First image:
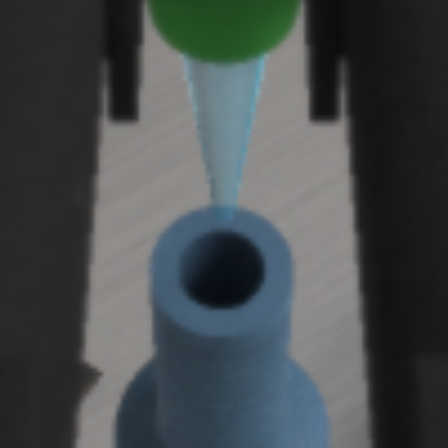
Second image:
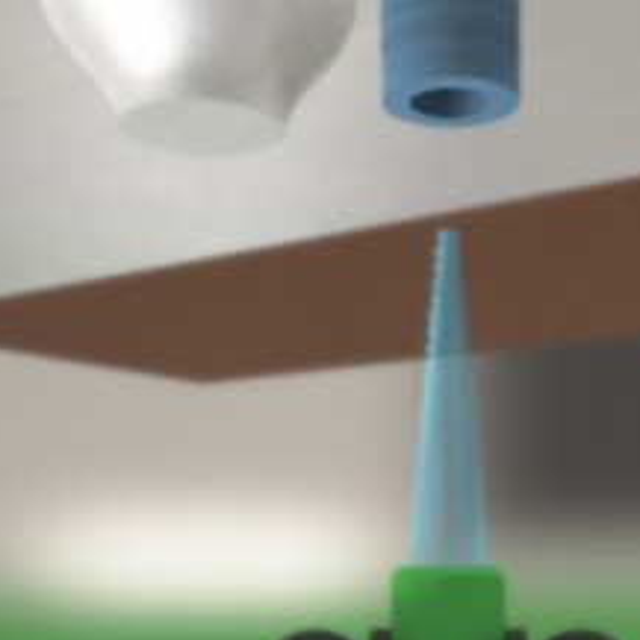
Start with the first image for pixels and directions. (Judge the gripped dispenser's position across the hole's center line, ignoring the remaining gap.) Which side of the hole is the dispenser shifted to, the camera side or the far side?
The camera side, 1 mm.
